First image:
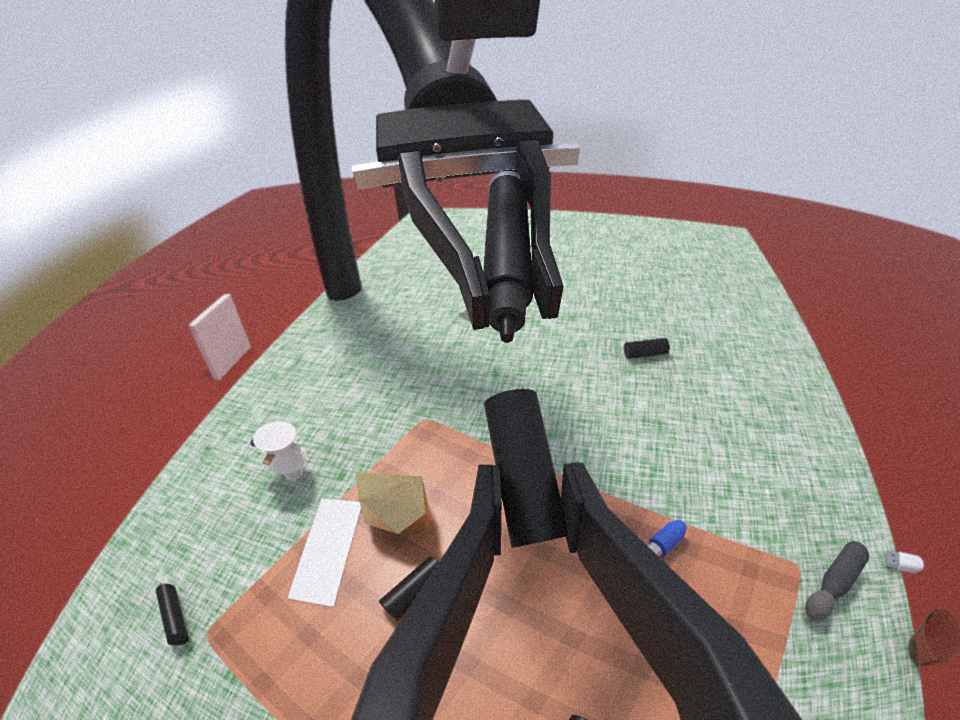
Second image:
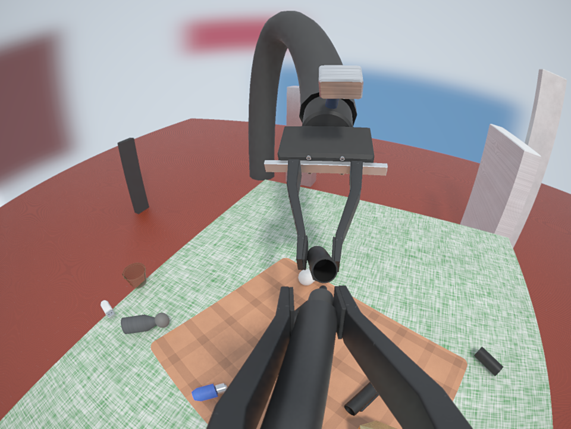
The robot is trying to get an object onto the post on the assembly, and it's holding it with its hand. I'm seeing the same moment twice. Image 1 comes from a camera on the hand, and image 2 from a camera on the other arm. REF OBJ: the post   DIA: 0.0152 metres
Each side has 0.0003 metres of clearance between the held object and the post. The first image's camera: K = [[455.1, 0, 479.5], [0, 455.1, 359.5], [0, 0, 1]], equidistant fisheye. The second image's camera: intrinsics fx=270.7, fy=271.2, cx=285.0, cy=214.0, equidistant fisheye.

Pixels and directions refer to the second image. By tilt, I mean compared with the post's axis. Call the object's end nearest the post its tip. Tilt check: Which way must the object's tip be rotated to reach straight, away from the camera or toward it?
The tip must be rotated 19° away from the camera.
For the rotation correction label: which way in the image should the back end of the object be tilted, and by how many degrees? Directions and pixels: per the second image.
Right, 11°
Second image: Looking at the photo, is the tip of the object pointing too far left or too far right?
It's pointing too far right.
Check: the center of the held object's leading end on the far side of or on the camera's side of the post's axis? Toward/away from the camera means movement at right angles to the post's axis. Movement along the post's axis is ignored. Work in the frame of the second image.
Far side
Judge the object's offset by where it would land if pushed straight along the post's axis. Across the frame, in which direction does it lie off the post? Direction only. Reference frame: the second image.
left
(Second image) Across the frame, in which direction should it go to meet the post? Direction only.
right
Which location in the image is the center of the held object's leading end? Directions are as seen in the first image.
[510, 398]
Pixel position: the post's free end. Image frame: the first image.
[506, 338]
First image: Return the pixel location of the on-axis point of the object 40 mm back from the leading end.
[535, 519]
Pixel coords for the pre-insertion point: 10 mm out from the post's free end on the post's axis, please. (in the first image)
[506, 359]
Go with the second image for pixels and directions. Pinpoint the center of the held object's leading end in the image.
[324, 270]
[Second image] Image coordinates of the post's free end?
[323, 288]
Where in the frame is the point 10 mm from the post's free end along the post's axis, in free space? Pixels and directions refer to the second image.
[324, 279]
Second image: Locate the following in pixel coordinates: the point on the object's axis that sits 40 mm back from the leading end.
[318, 258]
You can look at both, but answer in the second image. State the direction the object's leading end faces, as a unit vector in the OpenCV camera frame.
[0.00, 0.06, -1.00]
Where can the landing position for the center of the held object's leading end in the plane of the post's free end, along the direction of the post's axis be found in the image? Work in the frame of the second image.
[320, 292]
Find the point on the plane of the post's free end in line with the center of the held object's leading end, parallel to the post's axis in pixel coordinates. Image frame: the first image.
[510, 344]
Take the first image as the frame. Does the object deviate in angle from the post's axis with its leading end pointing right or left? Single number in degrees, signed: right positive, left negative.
-12
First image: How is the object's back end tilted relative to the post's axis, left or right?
Right
